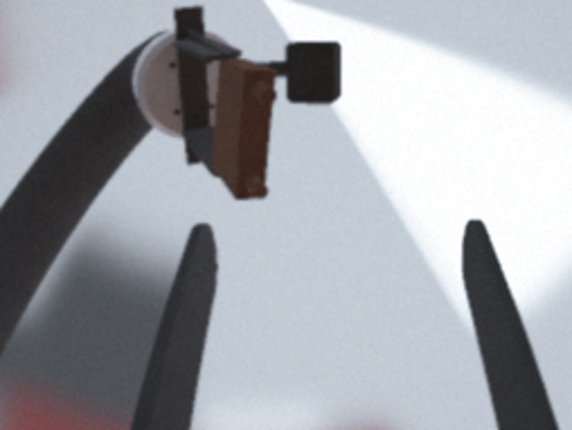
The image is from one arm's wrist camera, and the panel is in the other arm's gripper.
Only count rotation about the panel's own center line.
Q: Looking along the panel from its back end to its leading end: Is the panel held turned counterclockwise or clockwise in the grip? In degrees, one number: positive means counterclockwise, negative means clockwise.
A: 8.2
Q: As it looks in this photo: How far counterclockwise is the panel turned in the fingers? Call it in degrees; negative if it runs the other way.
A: -8.2
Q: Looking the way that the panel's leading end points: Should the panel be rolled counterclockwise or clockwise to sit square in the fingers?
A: clockwise
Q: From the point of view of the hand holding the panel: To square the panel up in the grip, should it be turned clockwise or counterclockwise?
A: clockwise
